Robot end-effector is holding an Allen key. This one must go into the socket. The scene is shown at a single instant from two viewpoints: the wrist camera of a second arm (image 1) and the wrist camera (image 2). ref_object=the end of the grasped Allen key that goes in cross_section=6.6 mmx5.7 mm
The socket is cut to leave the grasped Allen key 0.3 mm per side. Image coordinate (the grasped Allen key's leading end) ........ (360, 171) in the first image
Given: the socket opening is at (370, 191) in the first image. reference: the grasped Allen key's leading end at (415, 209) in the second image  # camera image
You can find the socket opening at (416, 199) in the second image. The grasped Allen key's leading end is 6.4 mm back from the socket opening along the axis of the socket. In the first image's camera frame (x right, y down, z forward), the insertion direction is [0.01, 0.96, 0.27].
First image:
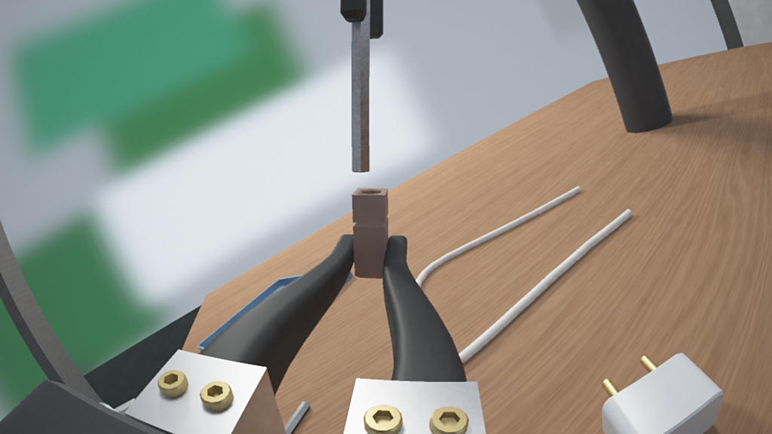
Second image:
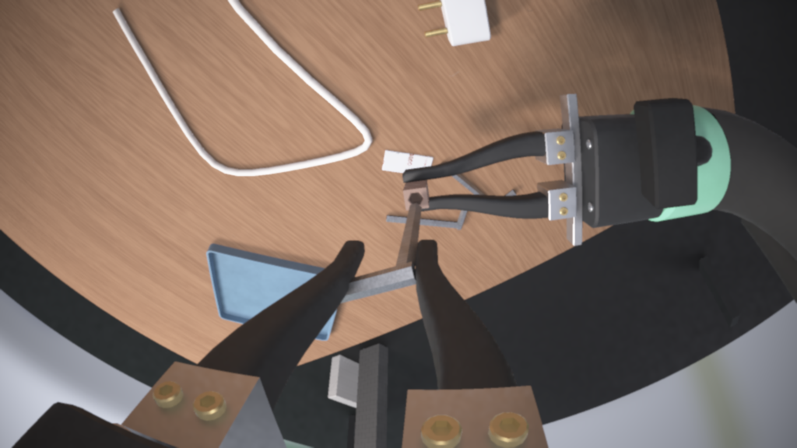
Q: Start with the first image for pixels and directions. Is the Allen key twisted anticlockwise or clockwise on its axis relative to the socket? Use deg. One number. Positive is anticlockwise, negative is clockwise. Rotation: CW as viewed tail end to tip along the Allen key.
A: +10.3
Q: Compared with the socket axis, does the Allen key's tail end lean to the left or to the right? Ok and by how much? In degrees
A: 0.5 degrees right
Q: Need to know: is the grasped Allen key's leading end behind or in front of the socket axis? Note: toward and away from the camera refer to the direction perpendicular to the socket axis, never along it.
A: behind
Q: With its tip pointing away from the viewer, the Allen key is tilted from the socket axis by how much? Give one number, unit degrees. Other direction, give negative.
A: -0.1
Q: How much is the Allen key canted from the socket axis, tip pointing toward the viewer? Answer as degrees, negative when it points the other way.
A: +0.1
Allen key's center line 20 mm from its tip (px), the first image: (360, 109)
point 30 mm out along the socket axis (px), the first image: (369, 97)
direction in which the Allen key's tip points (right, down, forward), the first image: [0.00, 0.96, 0.27]
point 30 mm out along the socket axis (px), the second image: (413, 217)
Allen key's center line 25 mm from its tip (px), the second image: (412, 225)
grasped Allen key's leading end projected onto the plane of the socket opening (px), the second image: (415, 205)
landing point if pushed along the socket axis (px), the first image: (361, 190)
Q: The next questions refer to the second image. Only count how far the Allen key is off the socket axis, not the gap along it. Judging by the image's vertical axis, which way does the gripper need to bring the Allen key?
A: Up
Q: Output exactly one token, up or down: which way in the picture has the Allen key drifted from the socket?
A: down
